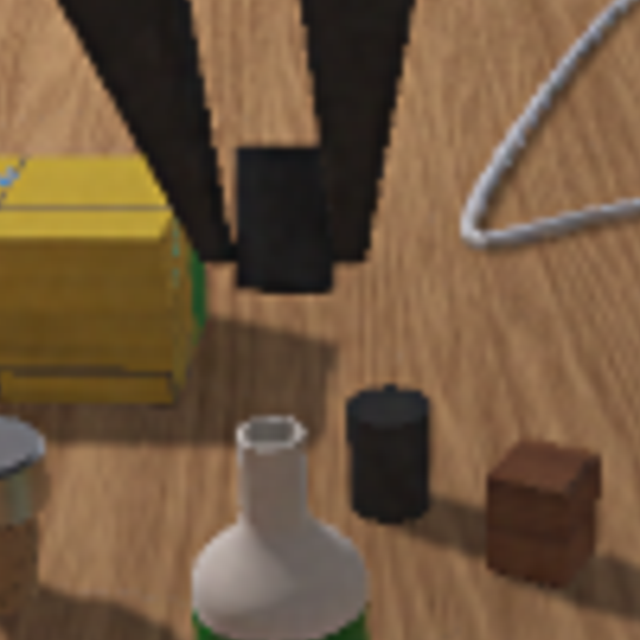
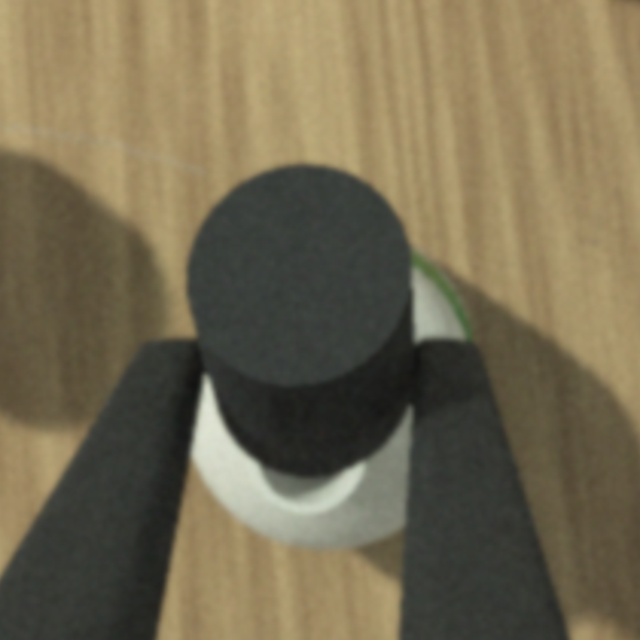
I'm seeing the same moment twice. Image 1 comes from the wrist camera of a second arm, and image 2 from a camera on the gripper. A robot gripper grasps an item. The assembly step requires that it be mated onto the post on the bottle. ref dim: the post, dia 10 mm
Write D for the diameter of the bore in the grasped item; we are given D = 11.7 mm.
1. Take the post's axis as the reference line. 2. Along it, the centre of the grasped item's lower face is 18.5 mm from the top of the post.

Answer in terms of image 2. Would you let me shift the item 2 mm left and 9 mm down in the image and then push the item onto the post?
No. Tilt the item's rear end 28° down in the image, pivoting on its leading end. Then make that move, and guide it straight on.
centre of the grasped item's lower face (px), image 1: x=284, y=290
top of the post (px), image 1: x=270, y=432
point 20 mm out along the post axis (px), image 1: x=263, y=307
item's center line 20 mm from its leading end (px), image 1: x=286, y=151
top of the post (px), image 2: x=307, y=451
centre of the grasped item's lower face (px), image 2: x=315, y=373
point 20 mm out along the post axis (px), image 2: x=286, y=508
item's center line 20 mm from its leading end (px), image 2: x=299, y=271
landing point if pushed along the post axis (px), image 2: x=331, y=335
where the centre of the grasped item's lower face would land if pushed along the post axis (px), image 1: x=289, y=404
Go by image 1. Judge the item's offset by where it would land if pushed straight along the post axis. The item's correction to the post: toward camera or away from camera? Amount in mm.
Toward camera, 9 mm.
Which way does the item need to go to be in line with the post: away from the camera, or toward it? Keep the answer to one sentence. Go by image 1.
It needs to go toward the camera.
